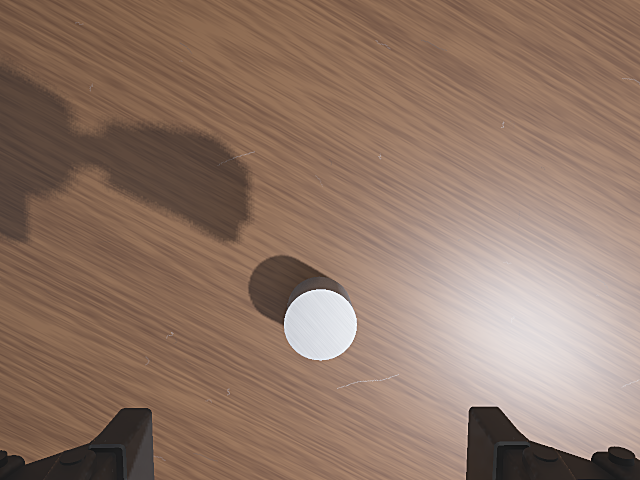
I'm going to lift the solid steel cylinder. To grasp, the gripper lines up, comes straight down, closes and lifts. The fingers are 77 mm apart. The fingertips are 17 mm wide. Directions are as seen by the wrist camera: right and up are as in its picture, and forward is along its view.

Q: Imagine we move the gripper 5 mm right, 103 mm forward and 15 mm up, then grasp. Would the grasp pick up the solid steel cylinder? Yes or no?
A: Yes

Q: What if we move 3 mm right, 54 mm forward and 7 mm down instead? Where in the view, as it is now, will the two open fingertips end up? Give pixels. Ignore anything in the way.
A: (215, 400) and (429, 399)

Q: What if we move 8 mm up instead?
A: (153, 412) and (466, 411)

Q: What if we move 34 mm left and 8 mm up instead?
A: (15, 412) and (330, 411)
